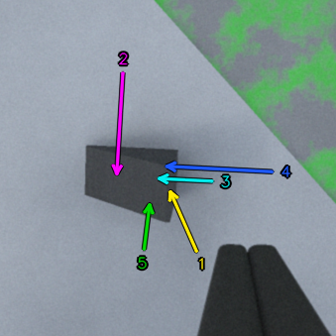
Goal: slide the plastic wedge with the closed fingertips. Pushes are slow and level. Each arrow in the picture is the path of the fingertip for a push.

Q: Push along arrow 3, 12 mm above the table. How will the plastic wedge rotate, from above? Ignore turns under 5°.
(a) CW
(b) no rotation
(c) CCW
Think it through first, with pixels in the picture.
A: The push goes from (212, 181) to (159, 178).
In the picture, it goes mostly left.
The center of mass is at (141, 178).
The push's line passes through the center of mass.
Pushing left, through the center of mass, slides it with almost no turn.
Answer: b
